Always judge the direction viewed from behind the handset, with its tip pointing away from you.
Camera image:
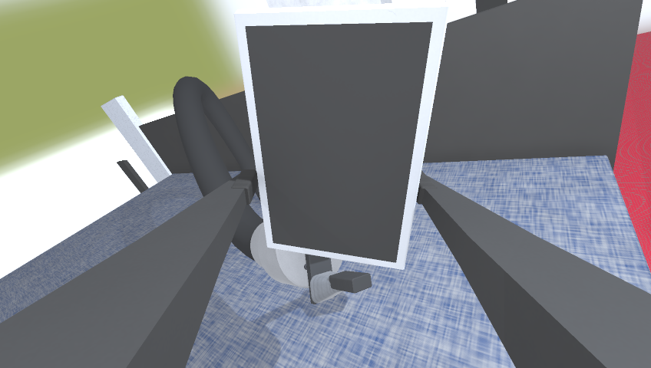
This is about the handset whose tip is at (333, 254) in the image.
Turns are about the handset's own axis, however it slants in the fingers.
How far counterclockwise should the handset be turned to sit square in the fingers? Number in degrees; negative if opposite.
15.8
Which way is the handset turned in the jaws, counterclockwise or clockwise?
Clockwise
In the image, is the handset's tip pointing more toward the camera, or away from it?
Away
